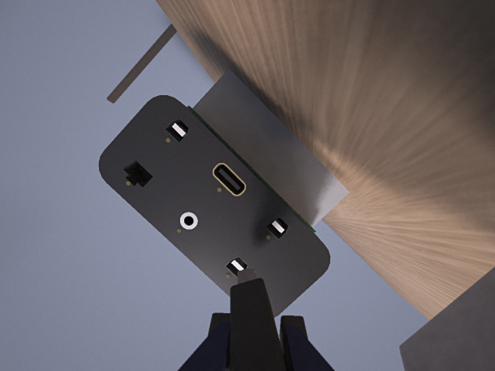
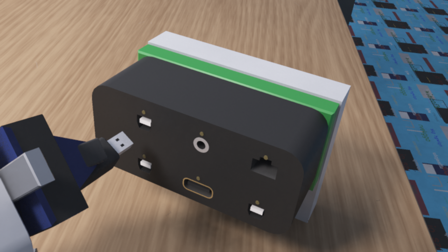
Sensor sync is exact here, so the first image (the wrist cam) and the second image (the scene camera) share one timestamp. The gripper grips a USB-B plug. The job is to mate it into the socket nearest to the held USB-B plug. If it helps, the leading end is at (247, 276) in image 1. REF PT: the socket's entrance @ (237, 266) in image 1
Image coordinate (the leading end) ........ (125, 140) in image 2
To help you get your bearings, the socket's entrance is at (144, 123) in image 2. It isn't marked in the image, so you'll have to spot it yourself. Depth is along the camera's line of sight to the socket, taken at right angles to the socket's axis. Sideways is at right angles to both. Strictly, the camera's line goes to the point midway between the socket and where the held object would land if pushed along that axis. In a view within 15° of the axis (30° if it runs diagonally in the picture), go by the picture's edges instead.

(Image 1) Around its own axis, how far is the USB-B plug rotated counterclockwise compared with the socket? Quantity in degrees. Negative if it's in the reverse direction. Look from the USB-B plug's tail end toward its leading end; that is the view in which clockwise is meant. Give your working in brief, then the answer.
Across its leading end, its midline runs from (239, 278) to (255, 274)
Matched to the socket, that would run from (242, 282) to (253, 270)
So it's rolled about 29° clockwise
=> -29
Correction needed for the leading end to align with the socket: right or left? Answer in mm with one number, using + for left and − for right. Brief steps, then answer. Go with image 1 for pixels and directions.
Leading end at (247, 276), socket at (237, 266)
Gap along the axis ≈ 11.7 mm
Pushed straight in, it lands at (248, 263)
Its miss has a component of 10.5 px right
Scale that way ≈ 2.05 px/mm
Offset = 10.5 / 2.05 = 5.1 mm
=> 5.1
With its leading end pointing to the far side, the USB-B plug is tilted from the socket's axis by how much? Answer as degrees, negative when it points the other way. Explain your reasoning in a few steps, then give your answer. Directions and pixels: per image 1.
Leading end at (247, 276)
30 mm back along its center line: (255, 335)
If it were straight, that would be at (246, 328)
The difference has a component of 7.1 px to the far side
At about 3.02 px/mm, that's 7.1 / 3.02 = 2.4 mm
Its tail end leans asin(2.4 / 30) = 5° that way, so its leading end points to the near side
=> -5
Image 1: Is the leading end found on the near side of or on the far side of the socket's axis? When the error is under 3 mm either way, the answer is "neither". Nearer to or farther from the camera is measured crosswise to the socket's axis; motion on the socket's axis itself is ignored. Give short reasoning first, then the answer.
Image 1: leading end at (247, 276), socket at (237, 266)
Image 2: leading end at (125, 140), socket at (144, 123)
Let g be the gap along the axis, d the offset away from image 1's camera, and s the offset to the right in image 1
s ≈ 5.1 mm
In image 1 it looks 3.5 mm out along the axis: 0.45 g + 0.89 d - 0.04 s = 3.5
In image 2 it looks 12.2 mm out along the axis: 0.74 g - 0.12 d + 0.66 s = 12.2
Solving: g = 11.7 mm, d = -1.7 mm
=> neither
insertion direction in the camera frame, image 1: [0.02, -0.12, 0.99]
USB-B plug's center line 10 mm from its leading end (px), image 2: (110, 150)
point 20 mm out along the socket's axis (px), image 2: (119, 143)
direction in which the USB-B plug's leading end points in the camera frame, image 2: [0.55, -0.44, 0.71]
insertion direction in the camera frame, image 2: [0.44, -0.48, 0.76]
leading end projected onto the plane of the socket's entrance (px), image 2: (139, 129)
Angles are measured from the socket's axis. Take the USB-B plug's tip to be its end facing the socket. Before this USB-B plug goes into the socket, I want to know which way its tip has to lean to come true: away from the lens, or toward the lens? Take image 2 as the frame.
Away from the lens
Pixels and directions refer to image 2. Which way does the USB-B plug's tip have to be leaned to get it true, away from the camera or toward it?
Away
